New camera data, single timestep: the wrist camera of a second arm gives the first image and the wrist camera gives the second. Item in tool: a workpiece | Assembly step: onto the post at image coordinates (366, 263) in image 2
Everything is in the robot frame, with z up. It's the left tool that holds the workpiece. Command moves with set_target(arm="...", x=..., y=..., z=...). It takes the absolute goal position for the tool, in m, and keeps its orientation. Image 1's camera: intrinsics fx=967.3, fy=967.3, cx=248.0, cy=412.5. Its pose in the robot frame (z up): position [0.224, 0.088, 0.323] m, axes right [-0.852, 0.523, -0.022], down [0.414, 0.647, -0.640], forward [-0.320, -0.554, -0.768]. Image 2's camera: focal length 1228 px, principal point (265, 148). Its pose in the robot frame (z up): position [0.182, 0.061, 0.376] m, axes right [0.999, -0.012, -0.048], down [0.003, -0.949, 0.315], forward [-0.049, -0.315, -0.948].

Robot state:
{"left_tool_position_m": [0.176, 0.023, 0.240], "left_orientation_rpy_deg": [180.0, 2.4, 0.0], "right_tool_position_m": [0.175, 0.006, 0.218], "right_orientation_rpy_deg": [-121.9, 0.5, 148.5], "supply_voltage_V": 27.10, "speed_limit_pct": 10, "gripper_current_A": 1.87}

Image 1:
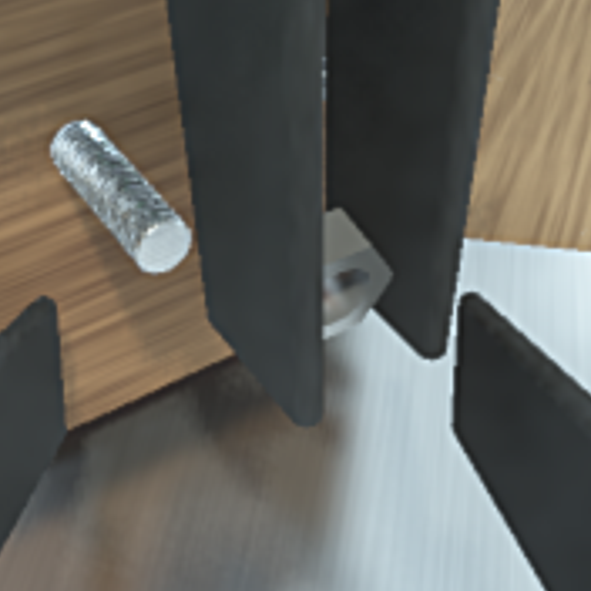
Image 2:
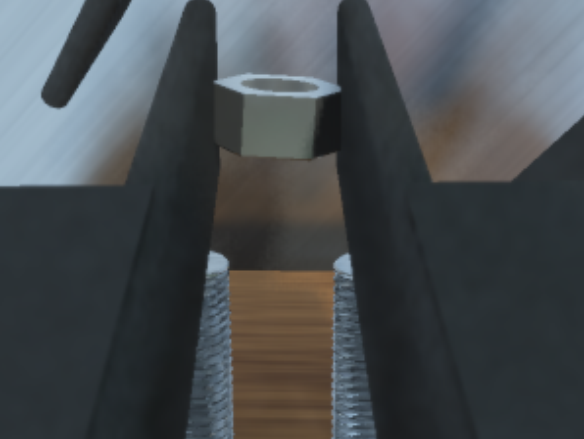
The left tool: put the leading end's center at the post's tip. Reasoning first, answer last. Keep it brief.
Now at [0.176, 0.023, 0.240]
Move by [0.010, -0.016, -0.005]
x: 0.176 + 0.010 = 0.186
y: 0.023 - 0.016 = 0.007
z: 0.240 - 0.005 = 0.235
Answer: set_target(arm="left", x=0.186, y=0.007, z=0.235)
